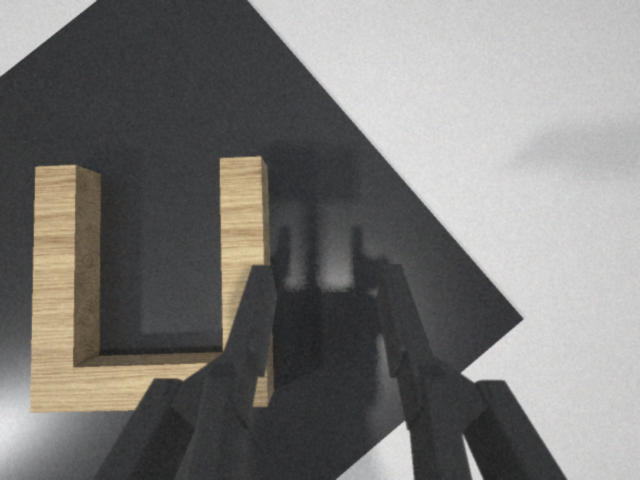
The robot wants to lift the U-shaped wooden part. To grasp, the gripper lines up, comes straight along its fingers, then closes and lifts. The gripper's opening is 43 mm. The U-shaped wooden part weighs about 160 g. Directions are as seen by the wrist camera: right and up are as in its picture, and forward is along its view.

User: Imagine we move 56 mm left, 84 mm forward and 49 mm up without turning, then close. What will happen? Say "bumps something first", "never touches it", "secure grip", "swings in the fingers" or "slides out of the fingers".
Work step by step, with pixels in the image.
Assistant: Open fingertips: (214, 194) and (274, 193)
Their height above the table: 13 mm
Way in: clear.
The fingers overlap it by 22 mm from their tips.
Width at the pads: 28 mm
Once gripped, the pads press on it head-on.
Weight: about 160 g
Center of mass: (157, 303)
The pads can hold that.
Answer: secure grip
